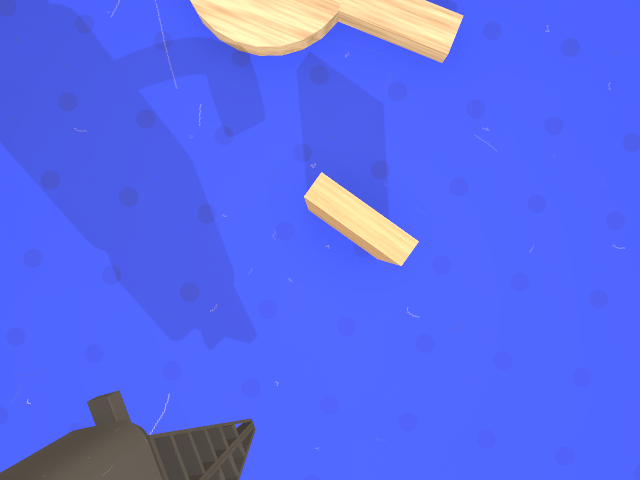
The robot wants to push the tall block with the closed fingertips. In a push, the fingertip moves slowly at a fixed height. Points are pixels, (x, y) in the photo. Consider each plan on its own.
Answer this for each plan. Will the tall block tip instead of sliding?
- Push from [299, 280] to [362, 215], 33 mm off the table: Yes
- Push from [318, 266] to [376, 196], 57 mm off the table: Yes
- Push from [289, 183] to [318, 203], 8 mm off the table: No
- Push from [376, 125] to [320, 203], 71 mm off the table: Yes
